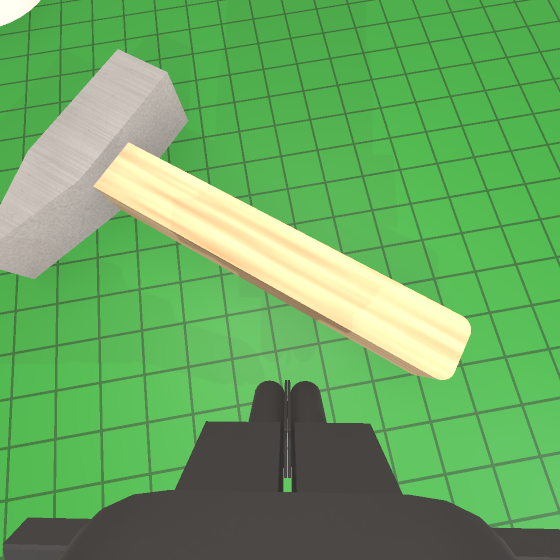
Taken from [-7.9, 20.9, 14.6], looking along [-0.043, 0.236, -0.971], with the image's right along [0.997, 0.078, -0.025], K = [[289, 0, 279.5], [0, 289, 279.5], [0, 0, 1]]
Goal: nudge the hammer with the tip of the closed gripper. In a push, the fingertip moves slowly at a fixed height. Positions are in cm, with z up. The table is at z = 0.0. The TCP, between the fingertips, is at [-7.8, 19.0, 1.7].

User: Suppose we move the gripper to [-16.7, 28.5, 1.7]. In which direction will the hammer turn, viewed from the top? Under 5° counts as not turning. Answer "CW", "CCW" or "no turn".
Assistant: CCW

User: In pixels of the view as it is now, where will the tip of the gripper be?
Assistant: [126, 182]
